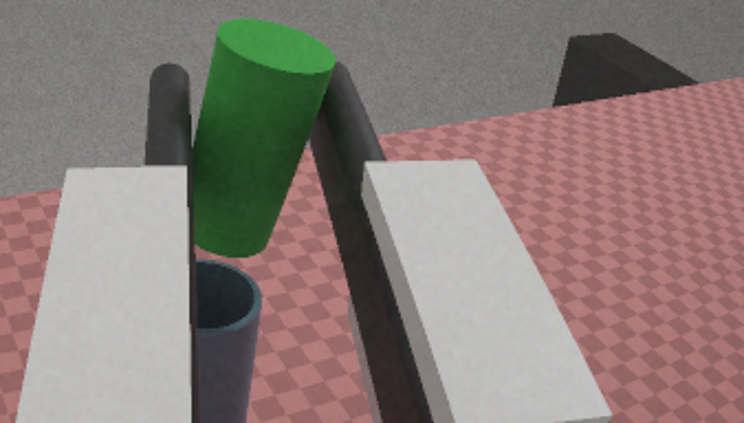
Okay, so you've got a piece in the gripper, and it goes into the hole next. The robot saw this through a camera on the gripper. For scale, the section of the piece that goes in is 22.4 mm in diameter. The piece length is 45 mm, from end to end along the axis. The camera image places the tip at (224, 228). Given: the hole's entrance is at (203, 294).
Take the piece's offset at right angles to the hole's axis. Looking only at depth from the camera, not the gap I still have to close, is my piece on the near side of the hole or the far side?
It's on the far side.
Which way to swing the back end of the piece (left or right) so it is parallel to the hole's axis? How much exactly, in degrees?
10 degrees left
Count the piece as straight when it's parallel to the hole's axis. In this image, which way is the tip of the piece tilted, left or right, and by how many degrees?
Left, 10 degrees
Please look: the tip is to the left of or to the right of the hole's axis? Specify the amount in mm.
3 mm right
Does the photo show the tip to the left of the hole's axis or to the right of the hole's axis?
right
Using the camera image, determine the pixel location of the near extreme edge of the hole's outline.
(199, 328)
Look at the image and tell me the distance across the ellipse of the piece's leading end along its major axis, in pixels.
93
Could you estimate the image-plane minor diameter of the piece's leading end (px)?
53
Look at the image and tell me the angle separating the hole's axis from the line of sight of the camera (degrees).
50
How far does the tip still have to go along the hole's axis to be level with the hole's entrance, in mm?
12 mm
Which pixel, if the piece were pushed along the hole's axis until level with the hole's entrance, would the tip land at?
(220, 269)
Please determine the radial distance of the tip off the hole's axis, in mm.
10
